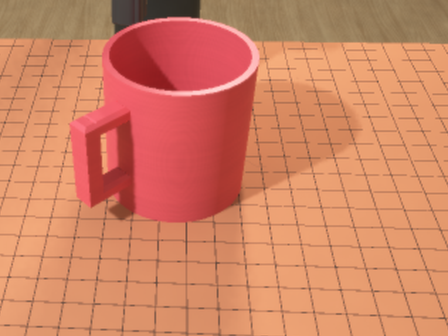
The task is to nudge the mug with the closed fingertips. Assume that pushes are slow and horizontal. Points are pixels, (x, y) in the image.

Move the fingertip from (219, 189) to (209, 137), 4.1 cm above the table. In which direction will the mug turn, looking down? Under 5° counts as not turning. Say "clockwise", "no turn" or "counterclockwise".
counterclockwise
